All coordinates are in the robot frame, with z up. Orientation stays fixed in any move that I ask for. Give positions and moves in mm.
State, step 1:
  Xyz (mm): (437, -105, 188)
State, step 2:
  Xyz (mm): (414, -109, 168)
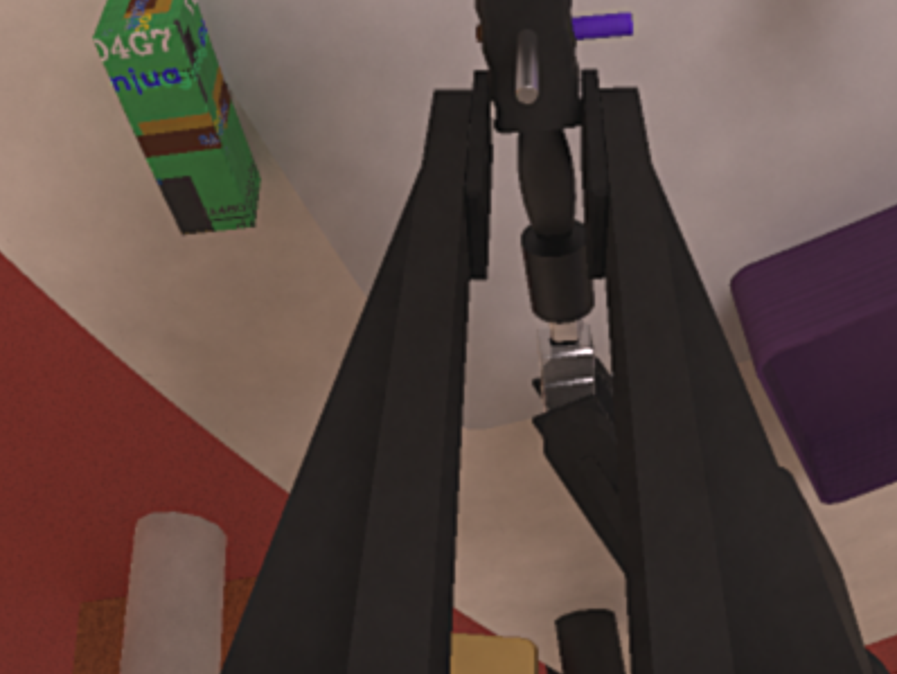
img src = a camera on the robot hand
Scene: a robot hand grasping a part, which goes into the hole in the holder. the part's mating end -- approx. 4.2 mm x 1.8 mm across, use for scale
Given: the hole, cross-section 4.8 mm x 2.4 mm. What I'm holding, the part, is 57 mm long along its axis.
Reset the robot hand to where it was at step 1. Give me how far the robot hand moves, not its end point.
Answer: (23, 4, 20)
